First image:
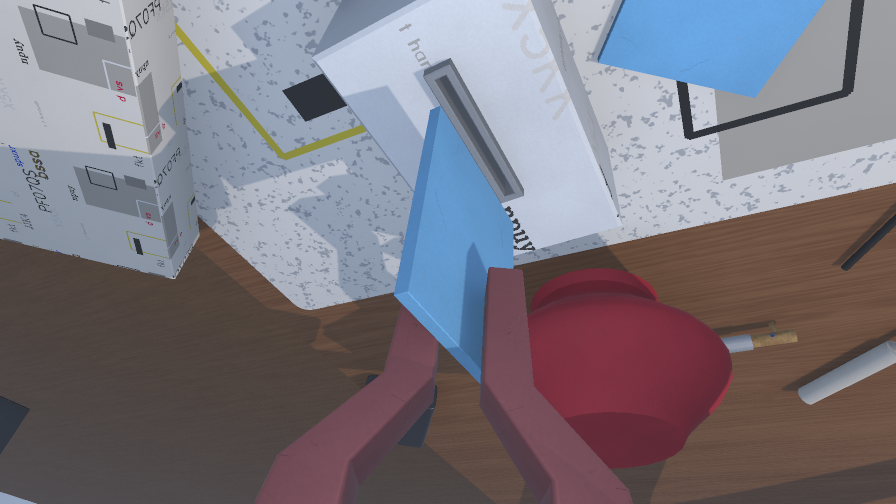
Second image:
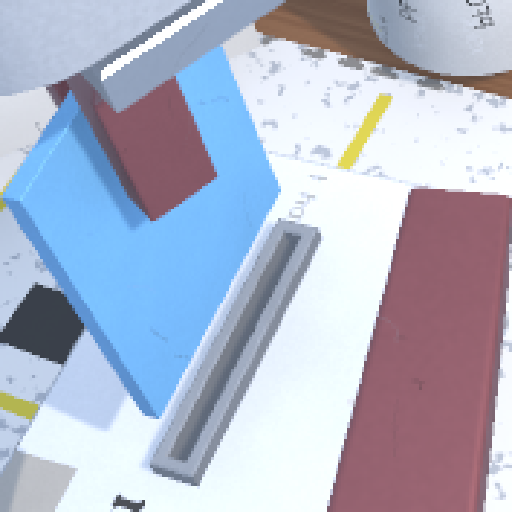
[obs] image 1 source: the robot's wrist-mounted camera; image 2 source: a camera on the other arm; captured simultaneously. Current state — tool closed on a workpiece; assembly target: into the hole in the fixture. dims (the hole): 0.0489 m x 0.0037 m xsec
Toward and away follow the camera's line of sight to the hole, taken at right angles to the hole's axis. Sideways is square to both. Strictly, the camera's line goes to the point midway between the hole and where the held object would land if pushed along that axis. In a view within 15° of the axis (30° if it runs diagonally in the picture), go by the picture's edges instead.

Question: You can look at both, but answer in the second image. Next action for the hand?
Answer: It's lined up and straight, so push it straight in.

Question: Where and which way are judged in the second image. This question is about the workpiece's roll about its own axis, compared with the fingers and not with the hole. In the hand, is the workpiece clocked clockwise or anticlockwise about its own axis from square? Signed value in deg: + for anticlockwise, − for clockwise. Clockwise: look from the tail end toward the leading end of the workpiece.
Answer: 30
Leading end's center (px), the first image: [475, 171]
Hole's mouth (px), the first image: [478, 142]
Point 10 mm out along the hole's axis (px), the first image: [476, 162]
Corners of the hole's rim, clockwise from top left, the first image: [434, 81], [445, 75], [514, 194], [504, 197]
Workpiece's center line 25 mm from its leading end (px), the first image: [470, 232]
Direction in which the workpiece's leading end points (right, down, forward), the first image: [0.09, -0.75, 0.66]
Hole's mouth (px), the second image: [237, 339]
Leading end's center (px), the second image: [215, 298]
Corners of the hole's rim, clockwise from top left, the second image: [283, 230], [301, 234], [185, 460], [167, 454]
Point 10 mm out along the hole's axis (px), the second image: [222, 310]
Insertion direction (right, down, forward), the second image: [0.13, 0.60, 0.79]
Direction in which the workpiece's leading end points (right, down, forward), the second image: [0.13, 0.60, 0.79]
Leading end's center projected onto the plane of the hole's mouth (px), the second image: [236, 340]
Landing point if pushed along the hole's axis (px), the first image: [478, 142]
